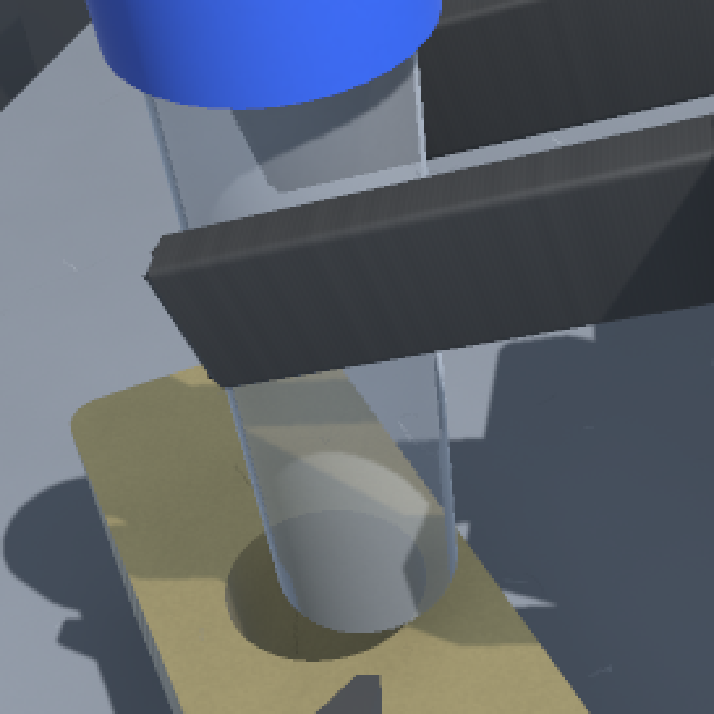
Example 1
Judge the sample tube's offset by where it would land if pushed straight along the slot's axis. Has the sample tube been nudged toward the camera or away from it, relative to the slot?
Toward it

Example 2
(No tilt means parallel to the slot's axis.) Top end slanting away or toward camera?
toward

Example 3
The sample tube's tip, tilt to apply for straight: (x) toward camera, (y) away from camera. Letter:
x

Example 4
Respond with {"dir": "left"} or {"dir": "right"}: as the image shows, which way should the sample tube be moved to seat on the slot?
{"dir": "left"}

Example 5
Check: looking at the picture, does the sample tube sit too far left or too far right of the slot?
Too far right
